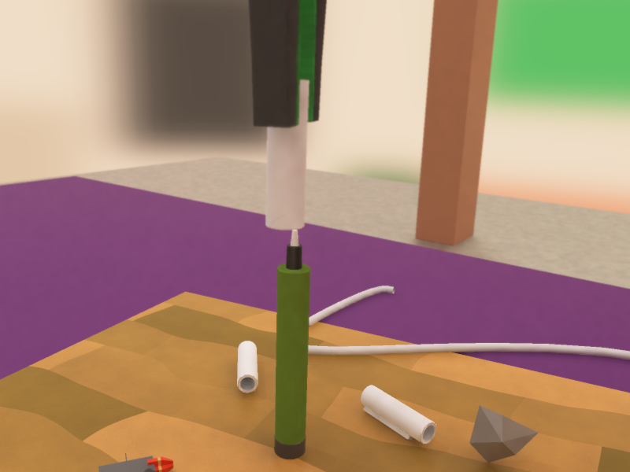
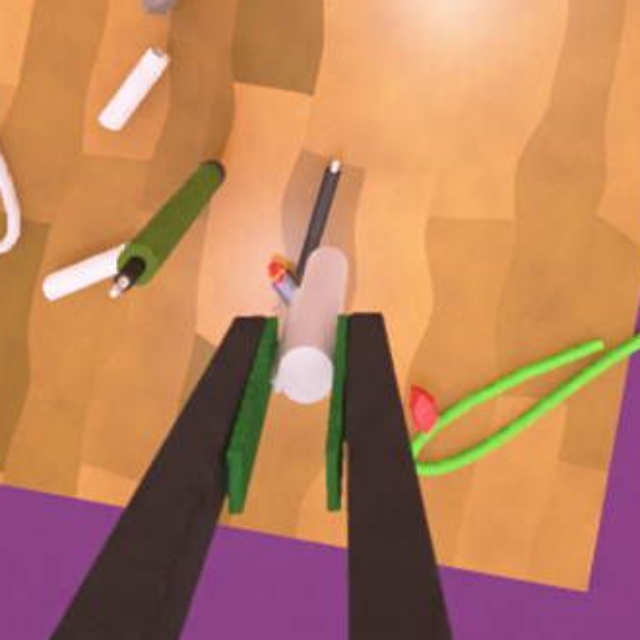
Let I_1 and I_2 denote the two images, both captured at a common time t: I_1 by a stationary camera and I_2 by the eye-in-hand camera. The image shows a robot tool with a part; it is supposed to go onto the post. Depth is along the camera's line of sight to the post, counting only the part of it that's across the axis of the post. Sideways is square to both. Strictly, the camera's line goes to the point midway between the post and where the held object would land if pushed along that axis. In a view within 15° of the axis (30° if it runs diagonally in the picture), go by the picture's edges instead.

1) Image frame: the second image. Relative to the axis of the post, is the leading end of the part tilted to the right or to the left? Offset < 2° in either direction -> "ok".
ok
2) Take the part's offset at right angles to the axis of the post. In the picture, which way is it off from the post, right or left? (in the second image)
right
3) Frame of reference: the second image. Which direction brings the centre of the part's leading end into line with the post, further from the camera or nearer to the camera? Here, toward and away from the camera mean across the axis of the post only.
Further
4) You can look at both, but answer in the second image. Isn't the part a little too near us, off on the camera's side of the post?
Yes
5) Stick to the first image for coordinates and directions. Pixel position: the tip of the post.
(294, 230)
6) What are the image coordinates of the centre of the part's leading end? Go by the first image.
(285, 226)
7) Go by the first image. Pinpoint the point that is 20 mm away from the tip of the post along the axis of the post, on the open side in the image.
(295, 187)
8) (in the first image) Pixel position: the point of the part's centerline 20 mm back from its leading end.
(286, 164)
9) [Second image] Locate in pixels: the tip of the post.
(113, 293)
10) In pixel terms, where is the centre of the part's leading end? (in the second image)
(327, 266)
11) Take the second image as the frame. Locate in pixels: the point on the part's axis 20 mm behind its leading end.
(319, 305)
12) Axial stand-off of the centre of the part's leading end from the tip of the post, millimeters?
21.5 mm
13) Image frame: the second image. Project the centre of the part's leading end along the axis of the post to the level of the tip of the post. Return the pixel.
(332, 233)
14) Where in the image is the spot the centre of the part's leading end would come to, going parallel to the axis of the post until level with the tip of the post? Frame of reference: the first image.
(283, 288)
